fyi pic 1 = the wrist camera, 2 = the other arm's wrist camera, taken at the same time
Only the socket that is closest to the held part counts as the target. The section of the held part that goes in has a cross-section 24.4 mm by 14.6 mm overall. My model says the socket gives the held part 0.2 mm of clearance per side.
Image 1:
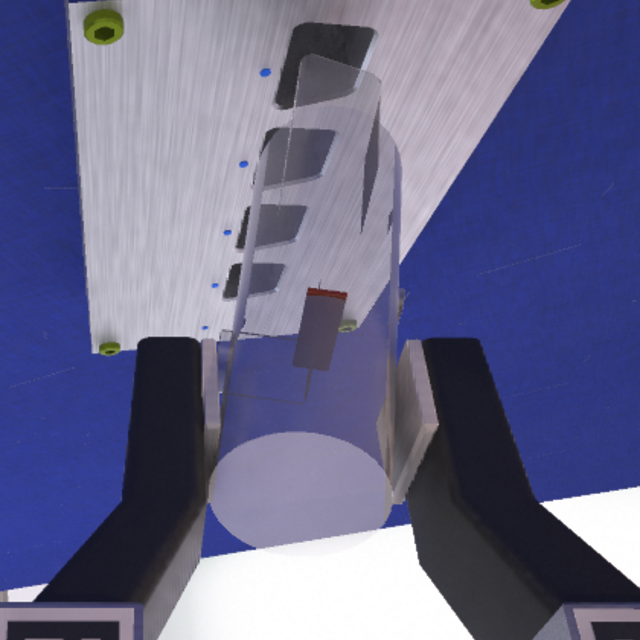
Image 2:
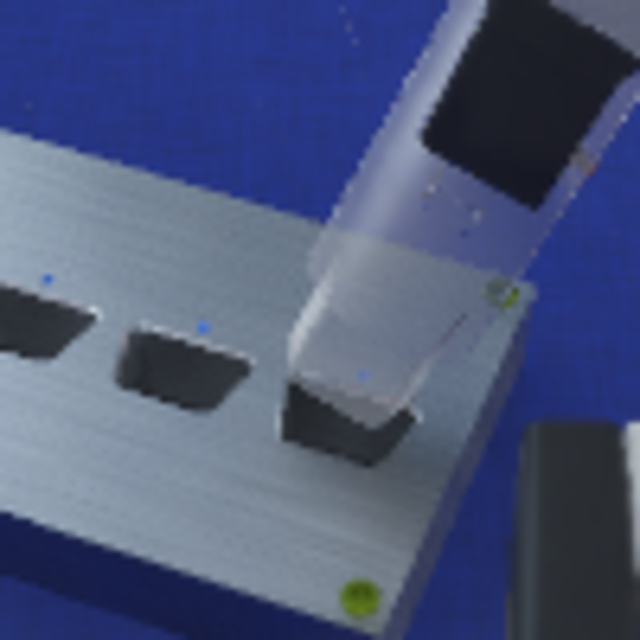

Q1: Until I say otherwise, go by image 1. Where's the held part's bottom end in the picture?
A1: (333, 113)
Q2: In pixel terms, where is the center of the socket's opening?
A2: (324, 66)
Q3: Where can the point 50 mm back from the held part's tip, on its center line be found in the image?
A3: (314, 316)
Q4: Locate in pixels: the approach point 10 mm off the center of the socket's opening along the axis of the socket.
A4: (333, 113)
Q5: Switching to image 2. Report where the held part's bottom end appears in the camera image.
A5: (341, 384)
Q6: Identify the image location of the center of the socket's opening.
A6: (341, 420)
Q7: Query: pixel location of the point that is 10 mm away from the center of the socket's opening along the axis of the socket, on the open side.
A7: (342, 384)
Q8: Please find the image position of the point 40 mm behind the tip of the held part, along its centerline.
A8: (446, 212)
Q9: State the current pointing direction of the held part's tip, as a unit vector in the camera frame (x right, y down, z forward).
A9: [-0.45, 0.64, 0.62]
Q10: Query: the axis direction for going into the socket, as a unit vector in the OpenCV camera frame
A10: [-0.05, 0.59, 0.81]
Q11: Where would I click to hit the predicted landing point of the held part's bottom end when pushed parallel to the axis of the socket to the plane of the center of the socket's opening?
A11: (340, 420)
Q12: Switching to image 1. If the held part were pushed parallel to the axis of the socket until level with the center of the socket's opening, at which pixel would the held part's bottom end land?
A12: (324, 67)
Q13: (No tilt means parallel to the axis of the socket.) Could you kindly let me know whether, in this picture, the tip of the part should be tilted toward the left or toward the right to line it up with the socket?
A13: The tip should be tilted toward the left.
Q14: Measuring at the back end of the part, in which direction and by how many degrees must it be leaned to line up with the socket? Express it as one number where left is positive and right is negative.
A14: -10°
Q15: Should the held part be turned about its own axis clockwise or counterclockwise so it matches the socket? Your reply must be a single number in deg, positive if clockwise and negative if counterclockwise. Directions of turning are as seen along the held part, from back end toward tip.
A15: 2
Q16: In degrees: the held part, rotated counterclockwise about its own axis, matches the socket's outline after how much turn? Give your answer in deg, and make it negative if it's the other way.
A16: -2
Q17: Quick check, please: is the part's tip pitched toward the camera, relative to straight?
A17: No
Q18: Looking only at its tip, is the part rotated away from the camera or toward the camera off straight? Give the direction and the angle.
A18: Away from the camera, 24°
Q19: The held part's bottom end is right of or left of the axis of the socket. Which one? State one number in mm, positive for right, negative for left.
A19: 0.0
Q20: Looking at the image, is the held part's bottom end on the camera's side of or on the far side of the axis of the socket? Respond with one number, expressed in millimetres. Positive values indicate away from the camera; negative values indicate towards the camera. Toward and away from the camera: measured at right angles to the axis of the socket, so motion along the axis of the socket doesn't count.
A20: 0.1
